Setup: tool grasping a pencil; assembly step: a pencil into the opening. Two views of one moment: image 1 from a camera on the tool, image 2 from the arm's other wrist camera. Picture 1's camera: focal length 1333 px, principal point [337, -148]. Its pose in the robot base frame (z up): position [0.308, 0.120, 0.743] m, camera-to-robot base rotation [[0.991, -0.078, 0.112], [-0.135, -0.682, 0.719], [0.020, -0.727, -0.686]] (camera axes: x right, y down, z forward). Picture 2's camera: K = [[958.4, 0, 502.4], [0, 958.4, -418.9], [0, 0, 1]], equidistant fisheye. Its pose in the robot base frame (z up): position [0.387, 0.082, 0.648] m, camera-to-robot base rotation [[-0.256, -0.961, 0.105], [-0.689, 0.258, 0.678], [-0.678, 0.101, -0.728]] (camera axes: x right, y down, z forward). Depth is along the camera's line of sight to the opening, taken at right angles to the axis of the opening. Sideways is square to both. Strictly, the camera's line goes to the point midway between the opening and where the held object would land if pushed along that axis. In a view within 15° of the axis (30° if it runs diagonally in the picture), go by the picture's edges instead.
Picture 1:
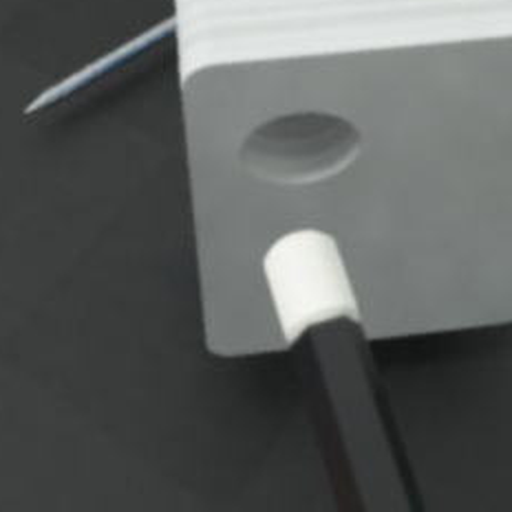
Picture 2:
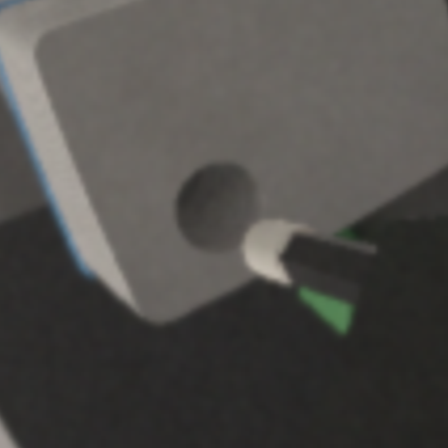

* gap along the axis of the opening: 14 mm
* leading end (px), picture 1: [297, 247]
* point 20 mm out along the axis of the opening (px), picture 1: [320, 294]
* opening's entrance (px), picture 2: [220, 207]
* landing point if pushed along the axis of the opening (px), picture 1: [284, 148]
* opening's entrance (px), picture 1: [300, 149]
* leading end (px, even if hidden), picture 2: [268, 246]
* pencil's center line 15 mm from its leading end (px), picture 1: [335, 364]
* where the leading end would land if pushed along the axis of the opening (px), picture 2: [222, 219]
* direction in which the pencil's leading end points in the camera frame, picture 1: [-0.30, -0.66, 0.69]
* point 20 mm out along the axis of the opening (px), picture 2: [289, 245]
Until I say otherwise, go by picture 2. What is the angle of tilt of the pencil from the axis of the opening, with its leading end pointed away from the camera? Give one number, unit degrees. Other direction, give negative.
8
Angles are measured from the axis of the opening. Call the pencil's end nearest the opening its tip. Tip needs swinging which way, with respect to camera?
Toward the camera.
